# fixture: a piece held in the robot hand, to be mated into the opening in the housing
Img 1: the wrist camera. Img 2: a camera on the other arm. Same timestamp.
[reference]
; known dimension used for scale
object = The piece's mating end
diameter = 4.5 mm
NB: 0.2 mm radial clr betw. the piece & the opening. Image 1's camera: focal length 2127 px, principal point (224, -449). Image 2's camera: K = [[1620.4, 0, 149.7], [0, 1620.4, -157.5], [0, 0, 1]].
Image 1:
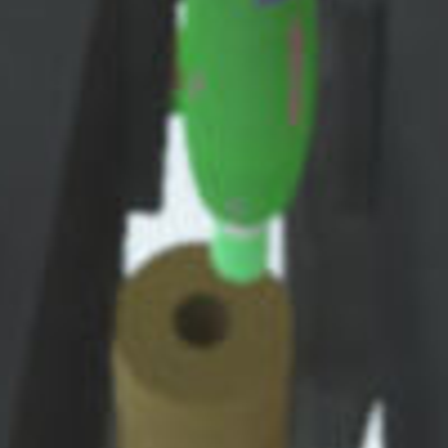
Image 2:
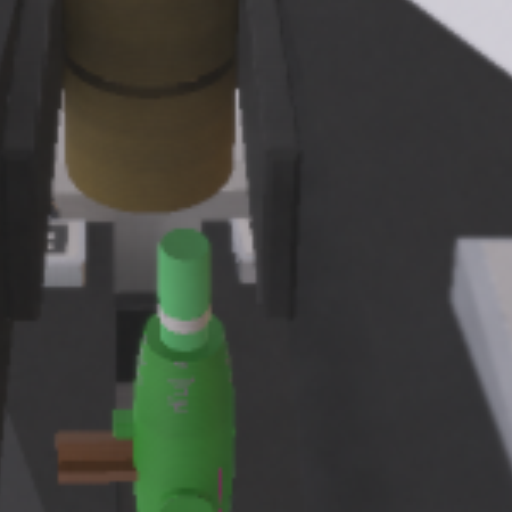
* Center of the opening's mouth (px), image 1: (202, 320)
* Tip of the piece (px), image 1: (241, 256)
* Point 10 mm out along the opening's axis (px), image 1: (202, 253)
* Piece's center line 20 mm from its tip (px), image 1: (246, 112)
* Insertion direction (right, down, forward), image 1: [0.00, 0.75, 0.66]
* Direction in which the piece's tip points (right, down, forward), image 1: [-0.01, 0.74, 0.67]
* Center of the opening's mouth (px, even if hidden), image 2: (149, 159)
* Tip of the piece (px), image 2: (184, 244)
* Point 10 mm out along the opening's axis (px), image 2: (149, 251)
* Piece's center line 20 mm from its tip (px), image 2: (183, 409)
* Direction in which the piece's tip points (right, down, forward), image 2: [-0.01, -0.89, -0.45]
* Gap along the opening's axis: 8.8 mm
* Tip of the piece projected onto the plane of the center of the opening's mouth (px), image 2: (185, 163)
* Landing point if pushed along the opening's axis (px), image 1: (240, 314)
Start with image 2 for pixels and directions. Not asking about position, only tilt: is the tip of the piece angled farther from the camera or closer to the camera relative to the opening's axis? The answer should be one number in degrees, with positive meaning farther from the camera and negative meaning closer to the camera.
-1.0
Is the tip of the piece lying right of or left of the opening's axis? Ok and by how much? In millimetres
3.1 mm right
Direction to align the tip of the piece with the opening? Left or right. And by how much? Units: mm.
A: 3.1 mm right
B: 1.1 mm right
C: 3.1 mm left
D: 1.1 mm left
C
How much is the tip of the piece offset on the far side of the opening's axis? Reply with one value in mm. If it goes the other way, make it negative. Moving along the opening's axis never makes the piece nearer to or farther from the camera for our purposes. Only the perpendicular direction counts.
-0.5
